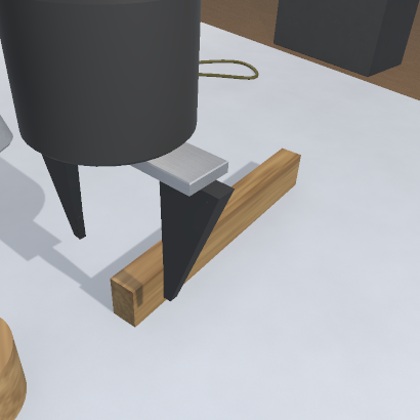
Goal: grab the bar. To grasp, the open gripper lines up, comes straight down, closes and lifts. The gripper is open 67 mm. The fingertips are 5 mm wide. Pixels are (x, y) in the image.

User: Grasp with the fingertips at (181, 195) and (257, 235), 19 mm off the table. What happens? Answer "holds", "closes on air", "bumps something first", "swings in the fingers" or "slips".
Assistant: holds
